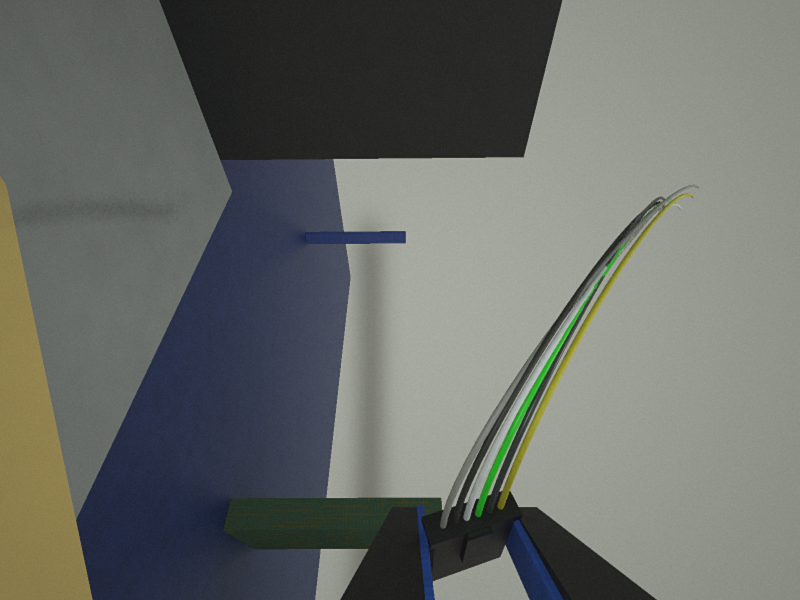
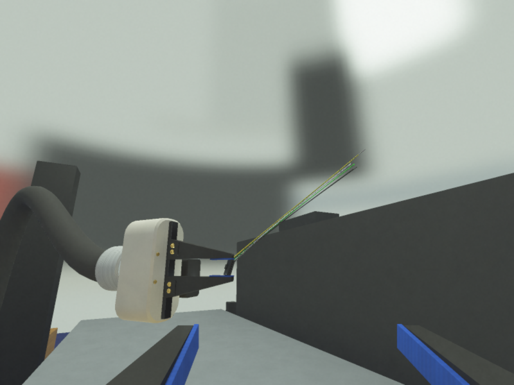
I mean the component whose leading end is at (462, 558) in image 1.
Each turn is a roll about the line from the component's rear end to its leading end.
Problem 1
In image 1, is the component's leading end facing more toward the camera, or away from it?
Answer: Away

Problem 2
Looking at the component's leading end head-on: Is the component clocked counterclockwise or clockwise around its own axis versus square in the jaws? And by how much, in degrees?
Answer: Clockwise, 17°

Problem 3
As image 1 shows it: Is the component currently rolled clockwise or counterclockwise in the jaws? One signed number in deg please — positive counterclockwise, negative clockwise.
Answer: 17

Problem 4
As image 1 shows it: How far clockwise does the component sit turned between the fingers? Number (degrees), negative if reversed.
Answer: -17
